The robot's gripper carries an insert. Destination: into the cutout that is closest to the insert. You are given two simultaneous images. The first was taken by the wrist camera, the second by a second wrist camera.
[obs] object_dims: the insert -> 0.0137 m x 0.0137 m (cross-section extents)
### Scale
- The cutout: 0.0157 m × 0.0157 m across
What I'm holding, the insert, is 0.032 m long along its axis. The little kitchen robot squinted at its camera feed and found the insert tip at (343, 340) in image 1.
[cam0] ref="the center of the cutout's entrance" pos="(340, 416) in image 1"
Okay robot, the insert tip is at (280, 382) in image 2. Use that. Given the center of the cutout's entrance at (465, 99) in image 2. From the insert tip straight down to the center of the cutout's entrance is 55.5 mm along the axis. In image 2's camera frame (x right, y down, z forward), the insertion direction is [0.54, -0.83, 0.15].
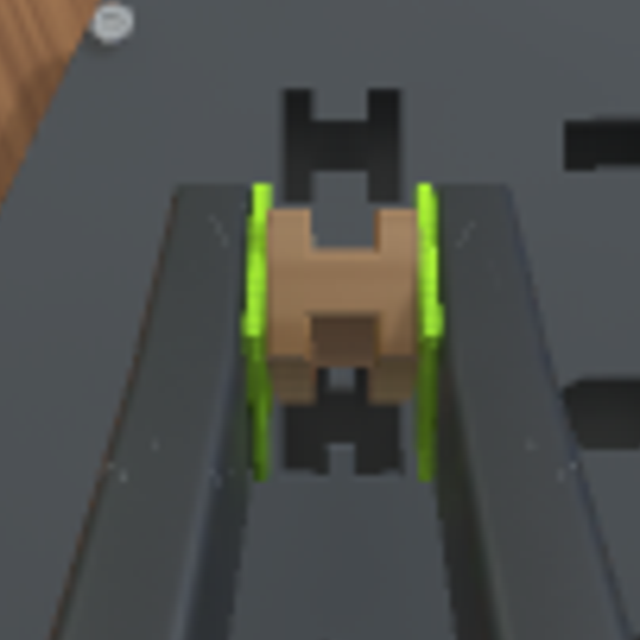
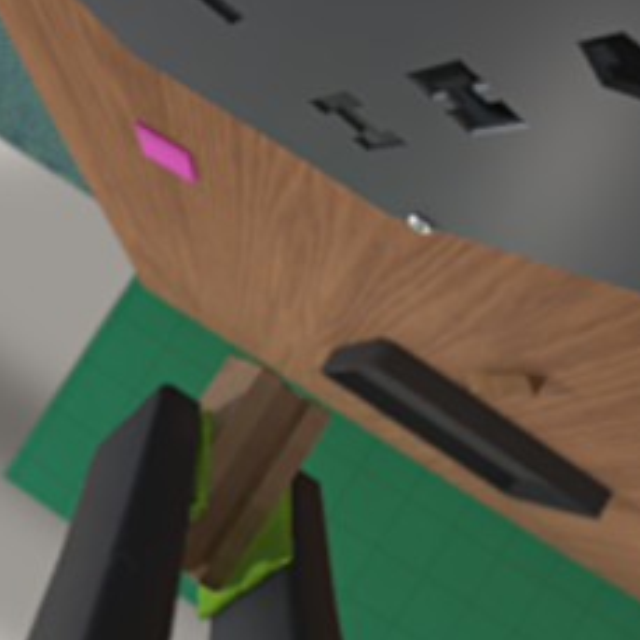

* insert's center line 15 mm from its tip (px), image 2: (227, 465)
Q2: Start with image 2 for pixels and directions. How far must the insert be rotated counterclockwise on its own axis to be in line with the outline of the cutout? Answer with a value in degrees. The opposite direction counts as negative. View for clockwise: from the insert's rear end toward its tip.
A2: 0.0
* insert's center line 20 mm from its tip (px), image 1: (342, 306)
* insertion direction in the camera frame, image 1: [0.00, 0.38, 0.93]
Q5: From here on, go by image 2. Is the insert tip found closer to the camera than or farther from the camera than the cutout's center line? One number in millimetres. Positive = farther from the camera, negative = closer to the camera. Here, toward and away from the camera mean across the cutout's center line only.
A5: 1.2
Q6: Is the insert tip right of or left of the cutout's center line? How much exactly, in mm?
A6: 1.1 mm left
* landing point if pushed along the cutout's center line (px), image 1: (344, 404)
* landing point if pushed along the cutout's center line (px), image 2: (458, 98)
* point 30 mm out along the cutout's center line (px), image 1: (339, 386)
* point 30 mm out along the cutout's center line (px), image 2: (374, 247)
